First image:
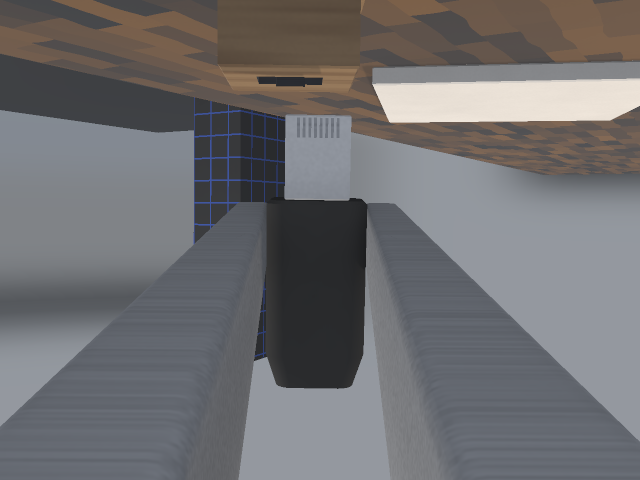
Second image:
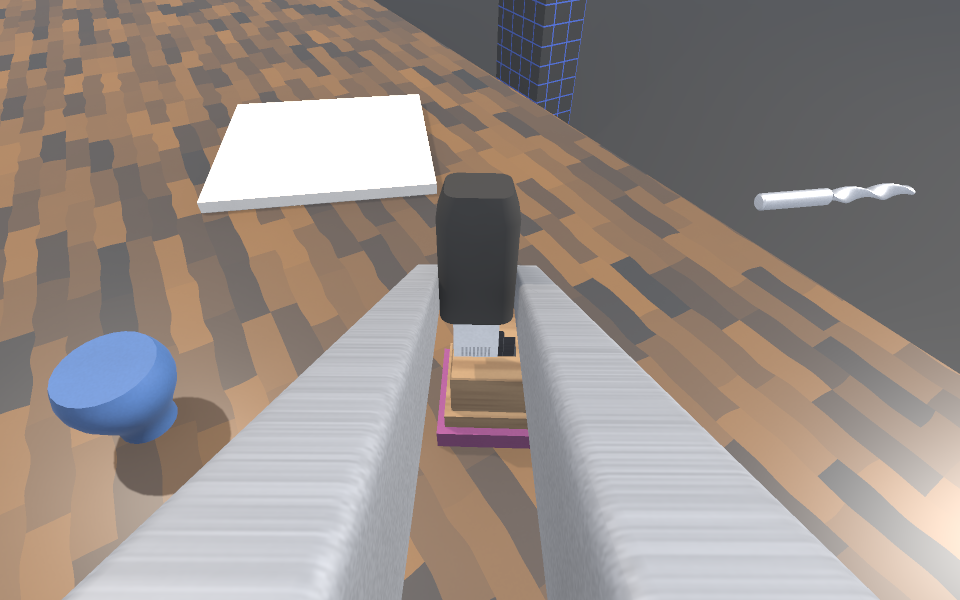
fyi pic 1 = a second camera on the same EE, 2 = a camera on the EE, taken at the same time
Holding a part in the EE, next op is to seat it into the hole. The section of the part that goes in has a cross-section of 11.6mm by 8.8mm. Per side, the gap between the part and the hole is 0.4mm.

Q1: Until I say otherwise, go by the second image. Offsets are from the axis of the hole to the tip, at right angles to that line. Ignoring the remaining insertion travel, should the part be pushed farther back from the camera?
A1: Yes.

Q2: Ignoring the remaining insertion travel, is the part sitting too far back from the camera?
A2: No.

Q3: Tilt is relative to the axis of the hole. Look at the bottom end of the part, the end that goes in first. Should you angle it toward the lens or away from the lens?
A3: away

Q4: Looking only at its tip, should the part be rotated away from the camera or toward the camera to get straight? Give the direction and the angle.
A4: Away from the camera, 4°

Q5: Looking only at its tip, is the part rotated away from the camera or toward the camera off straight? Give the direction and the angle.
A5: Toward the camera, 4°

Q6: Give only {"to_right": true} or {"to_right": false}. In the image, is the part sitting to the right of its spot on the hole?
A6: {"to_right": false}
